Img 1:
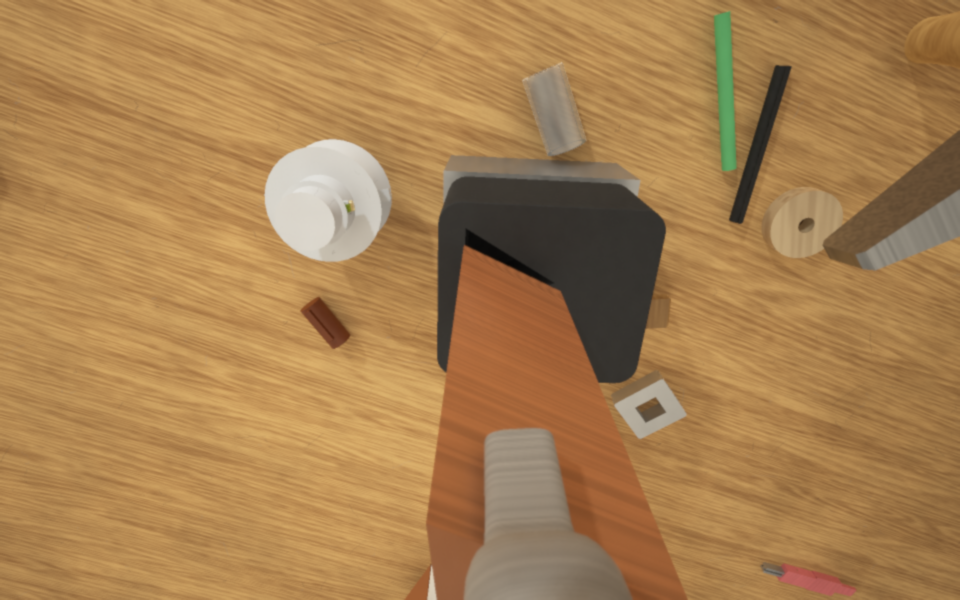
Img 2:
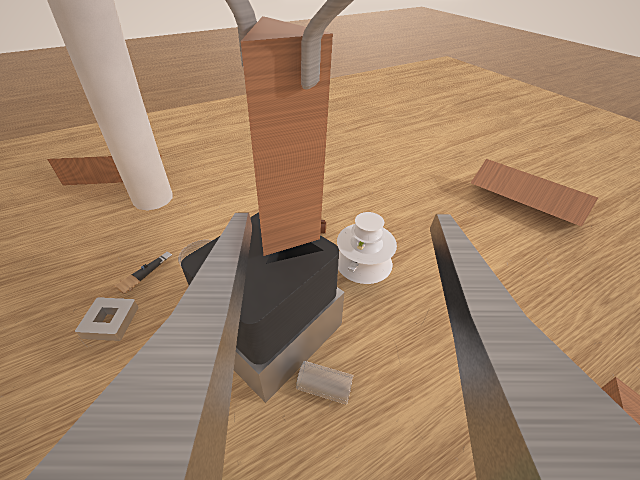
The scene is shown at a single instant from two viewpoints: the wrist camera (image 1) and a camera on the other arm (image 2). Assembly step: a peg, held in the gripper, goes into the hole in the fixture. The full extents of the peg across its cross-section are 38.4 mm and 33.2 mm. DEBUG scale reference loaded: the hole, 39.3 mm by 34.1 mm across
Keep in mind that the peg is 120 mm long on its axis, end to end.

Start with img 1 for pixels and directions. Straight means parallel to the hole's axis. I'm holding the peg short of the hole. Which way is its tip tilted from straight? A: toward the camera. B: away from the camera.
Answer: B

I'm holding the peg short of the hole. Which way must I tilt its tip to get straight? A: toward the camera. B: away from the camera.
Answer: A

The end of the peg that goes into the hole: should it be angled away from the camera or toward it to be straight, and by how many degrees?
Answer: Toward the camera, 3.0°

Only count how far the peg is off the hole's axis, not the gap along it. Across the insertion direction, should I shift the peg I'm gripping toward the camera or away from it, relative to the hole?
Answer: I should shift it toward the camera.

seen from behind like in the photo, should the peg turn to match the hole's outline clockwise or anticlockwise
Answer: clockwise

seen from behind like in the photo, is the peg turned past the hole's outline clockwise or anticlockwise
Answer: anticlockwise

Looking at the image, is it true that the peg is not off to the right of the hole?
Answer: No

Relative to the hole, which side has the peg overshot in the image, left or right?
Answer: Right

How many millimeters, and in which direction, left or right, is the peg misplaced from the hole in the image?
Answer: 1.5 mm, right
